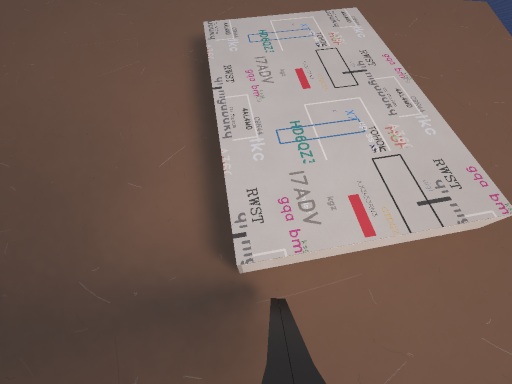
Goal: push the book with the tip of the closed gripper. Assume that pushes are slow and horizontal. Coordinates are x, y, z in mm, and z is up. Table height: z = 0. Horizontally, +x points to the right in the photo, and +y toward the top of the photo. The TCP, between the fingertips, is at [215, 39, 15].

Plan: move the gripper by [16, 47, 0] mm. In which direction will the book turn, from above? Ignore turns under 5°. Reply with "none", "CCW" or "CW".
none

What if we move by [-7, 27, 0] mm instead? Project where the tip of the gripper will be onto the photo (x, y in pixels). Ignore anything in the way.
[261, 248]

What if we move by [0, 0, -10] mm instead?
[275, 305]

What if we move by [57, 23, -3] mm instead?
[382, 255]

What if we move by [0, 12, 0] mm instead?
[276, 277]
